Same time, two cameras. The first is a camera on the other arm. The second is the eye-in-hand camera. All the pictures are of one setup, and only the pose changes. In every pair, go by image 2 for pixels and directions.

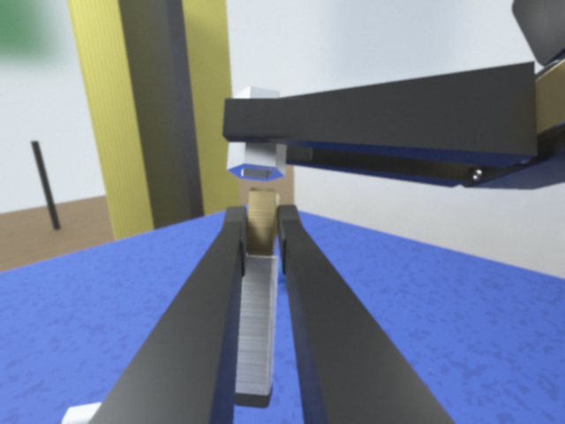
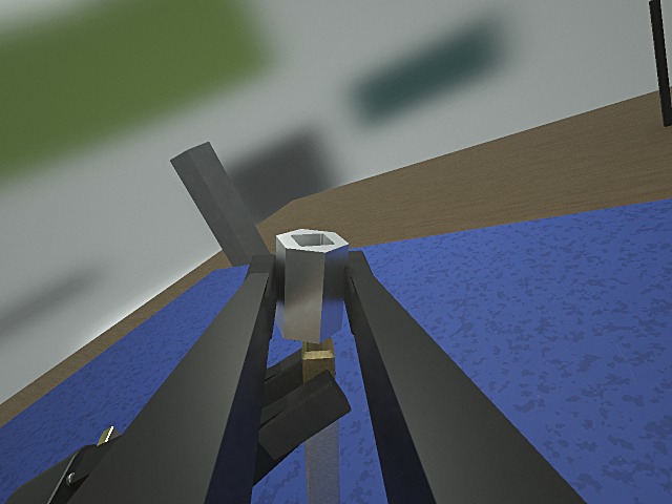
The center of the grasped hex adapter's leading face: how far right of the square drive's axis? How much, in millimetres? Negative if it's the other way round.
-3.6
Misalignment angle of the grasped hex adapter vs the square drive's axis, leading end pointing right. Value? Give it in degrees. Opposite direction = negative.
-4.9
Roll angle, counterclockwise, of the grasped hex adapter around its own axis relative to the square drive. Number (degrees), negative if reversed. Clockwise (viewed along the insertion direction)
+17.4
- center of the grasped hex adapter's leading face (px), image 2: [307, 325]
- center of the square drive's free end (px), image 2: [317, 344]
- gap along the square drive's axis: 6.7 mm

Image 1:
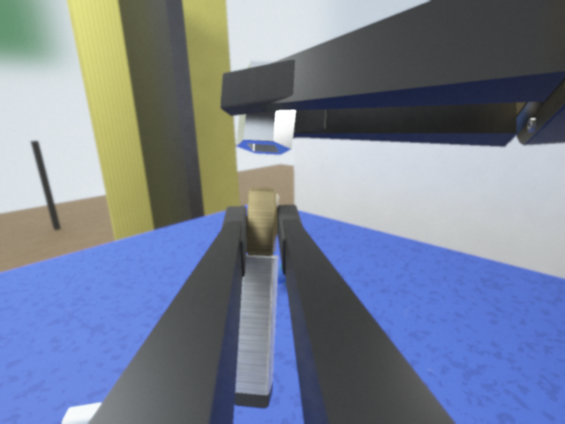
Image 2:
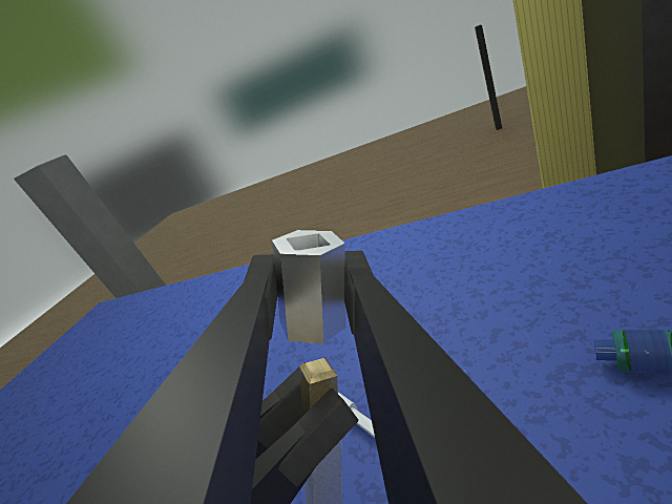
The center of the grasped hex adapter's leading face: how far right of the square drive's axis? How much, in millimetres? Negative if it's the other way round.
-1.5
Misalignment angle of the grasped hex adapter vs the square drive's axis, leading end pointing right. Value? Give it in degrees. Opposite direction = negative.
+0.4
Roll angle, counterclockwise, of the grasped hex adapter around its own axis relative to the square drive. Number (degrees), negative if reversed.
-2.1
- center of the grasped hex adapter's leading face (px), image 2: [312, 325]
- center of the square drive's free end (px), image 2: [318, 366]
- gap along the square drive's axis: 19.3 mm

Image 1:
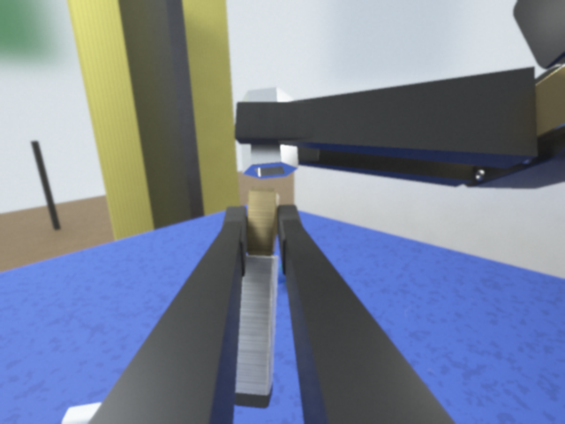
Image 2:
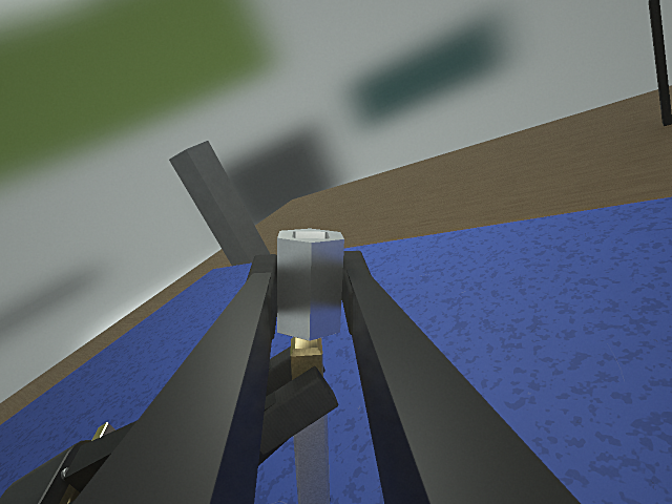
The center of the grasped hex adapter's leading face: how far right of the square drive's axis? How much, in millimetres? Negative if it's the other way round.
+1.3
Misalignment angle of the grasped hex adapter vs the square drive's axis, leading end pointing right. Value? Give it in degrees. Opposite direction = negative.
-3.6
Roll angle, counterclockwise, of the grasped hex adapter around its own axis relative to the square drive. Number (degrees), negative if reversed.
0.0
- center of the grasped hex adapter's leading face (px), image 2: [308, 325]
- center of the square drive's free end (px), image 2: [306, 341]
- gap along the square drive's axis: 8.9 mm

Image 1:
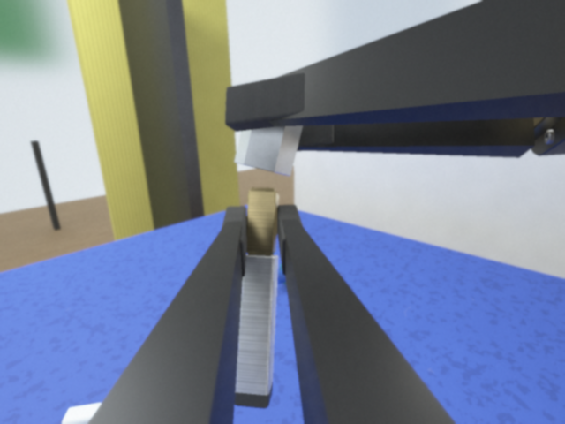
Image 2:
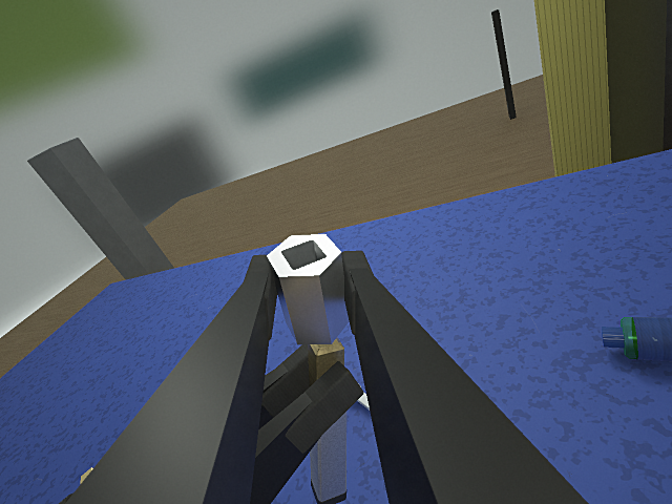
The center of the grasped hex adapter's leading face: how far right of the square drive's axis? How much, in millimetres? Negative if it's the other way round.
-3.2
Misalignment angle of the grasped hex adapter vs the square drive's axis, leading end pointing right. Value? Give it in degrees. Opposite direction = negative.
+6.7
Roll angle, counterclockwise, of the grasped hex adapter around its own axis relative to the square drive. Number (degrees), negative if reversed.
+3.9
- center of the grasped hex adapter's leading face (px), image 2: [317, 322]
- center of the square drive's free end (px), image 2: [325, 339]
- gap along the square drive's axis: 8.8 mm
